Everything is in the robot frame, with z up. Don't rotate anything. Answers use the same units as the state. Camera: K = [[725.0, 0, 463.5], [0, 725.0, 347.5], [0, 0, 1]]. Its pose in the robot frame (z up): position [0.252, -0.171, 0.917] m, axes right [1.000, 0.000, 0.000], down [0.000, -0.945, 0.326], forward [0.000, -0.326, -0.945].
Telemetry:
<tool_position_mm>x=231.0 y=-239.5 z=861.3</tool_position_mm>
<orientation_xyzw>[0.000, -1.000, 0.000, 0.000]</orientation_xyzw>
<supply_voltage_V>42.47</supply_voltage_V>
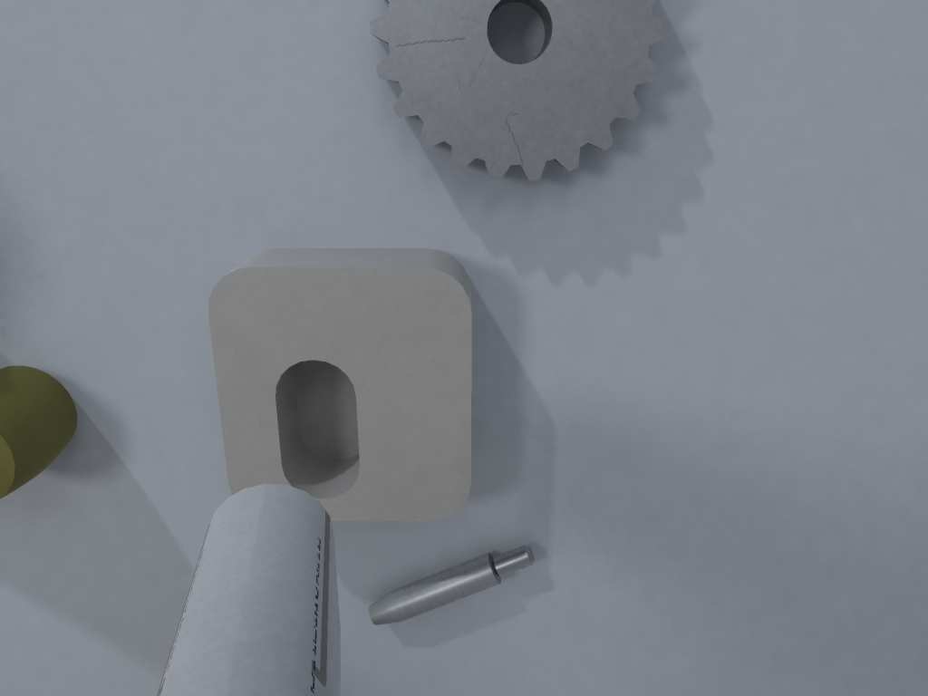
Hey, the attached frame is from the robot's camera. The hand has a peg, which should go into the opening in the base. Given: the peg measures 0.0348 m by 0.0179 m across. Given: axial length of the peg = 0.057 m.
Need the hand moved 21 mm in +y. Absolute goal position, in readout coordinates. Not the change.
x=231.0 y=-218.5 z=861.3
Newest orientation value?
[0.000, -1.000, 0.000, 0.000]
